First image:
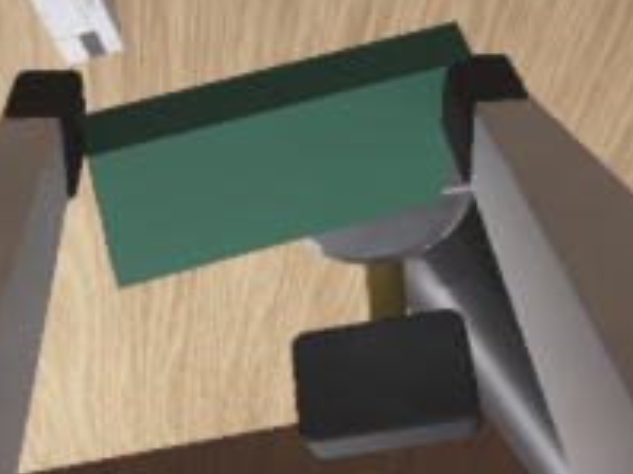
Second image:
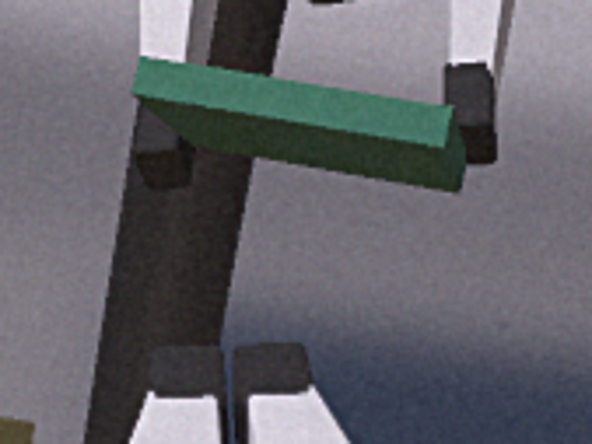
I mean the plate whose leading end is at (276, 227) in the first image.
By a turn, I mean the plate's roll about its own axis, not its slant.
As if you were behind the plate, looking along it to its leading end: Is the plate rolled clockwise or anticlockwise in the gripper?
anticlockwise
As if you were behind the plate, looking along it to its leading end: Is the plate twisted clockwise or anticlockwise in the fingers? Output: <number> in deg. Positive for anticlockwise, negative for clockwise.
14.6
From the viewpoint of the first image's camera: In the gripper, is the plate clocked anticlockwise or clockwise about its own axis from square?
anticlockwise
